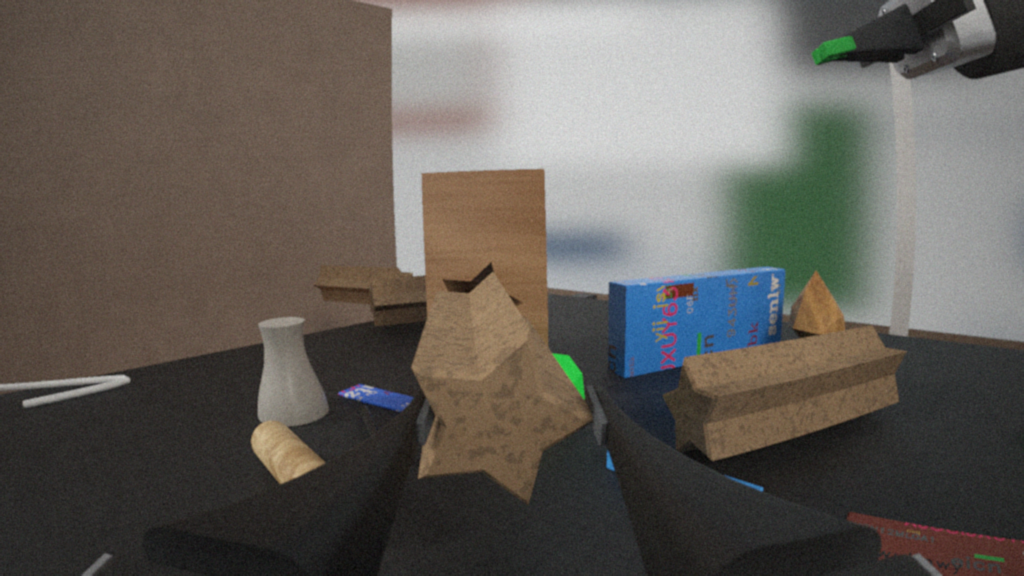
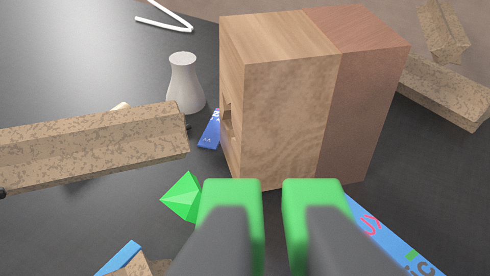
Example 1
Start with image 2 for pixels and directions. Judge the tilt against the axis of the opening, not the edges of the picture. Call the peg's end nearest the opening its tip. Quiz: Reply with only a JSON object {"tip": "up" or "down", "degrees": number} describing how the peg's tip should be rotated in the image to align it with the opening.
{"tip": "down", "degrees": 3}

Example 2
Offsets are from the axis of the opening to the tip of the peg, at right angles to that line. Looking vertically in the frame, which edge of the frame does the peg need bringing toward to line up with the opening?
The top edge

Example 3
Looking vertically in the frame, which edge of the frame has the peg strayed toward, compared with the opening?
The bottom edge

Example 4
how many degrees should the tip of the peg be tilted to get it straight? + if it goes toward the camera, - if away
+5°
